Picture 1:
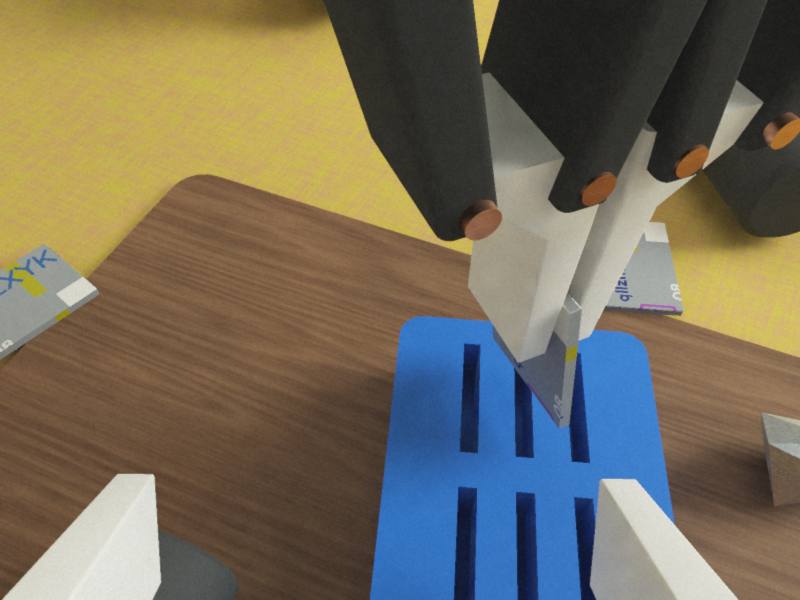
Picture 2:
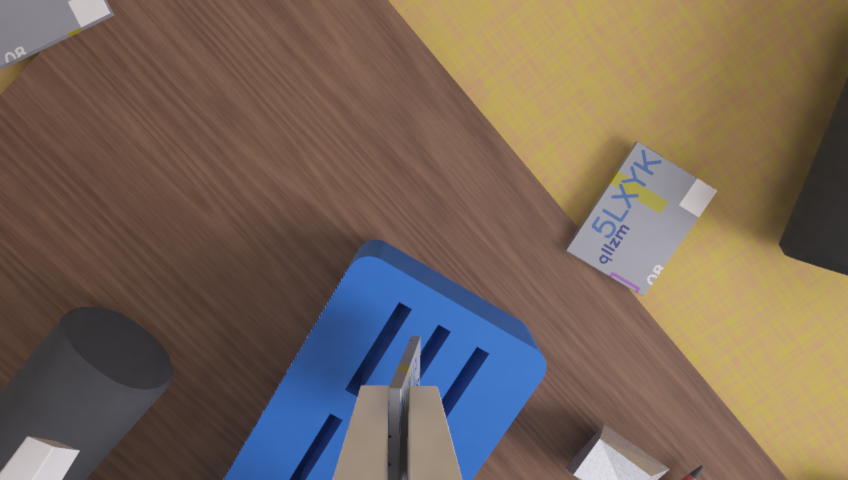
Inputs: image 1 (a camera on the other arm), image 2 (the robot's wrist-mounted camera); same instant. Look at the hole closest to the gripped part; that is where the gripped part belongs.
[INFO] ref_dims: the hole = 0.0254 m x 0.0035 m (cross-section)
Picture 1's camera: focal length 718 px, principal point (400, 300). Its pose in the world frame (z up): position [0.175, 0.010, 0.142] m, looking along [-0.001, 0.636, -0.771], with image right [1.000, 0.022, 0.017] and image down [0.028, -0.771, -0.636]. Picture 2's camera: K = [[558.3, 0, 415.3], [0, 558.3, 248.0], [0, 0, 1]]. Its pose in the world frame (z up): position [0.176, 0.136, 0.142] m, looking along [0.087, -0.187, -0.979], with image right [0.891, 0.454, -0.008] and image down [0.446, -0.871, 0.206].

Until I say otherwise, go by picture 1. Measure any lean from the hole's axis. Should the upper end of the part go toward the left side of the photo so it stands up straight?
No

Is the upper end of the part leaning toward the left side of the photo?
Yes

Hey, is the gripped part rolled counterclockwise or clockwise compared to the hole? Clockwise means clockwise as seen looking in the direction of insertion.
Counterclockwise

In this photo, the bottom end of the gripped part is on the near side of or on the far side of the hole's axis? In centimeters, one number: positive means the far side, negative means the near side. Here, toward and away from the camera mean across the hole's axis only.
-0.05
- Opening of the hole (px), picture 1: (523, 399)
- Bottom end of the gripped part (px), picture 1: (528, 379)
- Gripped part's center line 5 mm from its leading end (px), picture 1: (529, 363)
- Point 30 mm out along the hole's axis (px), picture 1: (550, 304)
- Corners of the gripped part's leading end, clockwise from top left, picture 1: (492, 338), (502, 334), (569, 424), (559, 429)
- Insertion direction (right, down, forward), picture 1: [-0.02, 0.64, 0.77]
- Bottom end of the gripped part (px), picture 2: (414, 388)
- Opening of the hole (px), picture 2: (416, 371)
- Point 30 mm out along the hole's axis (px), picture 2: (415, 441)
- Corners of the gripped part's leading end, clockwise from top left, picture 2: (411, 335), (420, 335), (417, 440), (408, 440)
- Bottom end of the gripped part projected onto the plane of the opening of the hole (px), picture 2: (414, 373)
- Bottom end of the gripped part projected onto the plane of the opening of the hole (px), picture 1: (522, 401)

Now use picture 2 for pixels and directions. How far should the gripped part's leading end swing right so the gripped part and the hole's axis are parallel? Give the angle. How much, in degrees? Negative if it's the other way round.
-6

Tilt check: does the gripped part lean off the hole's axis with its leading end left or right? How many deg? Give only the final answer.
Right, 6°
